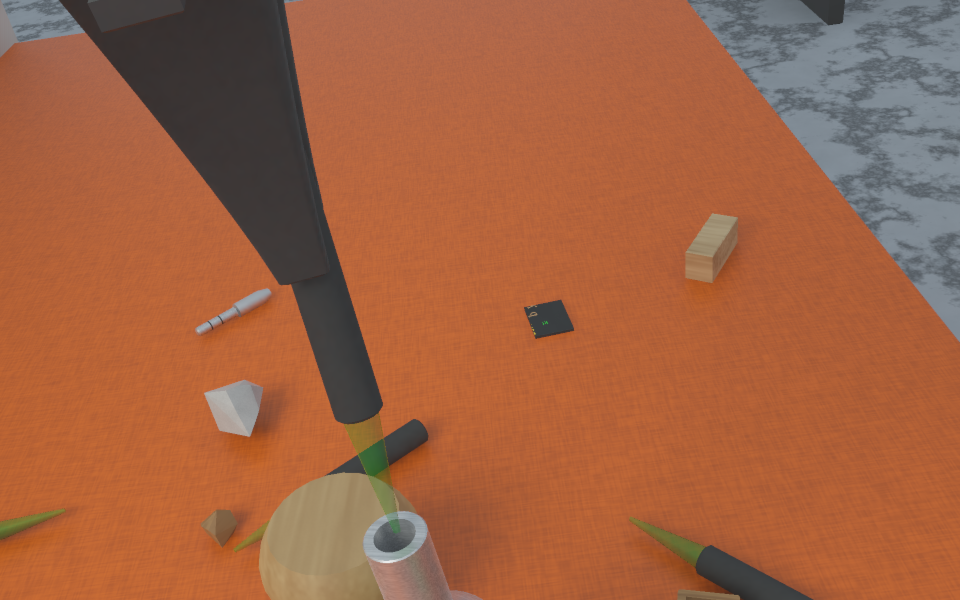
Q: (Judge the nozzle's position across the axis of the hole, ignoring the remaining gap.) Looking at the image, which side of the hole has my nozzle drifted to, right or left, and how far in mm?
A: Right, 1 mm
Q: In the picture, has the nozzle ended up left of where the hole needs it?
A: No
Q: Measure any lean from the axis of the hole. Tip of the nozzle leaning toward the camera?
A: Yes
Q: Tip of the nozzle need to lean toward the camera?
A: No
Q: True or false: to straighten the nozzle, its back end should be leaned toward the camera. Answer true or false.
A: true
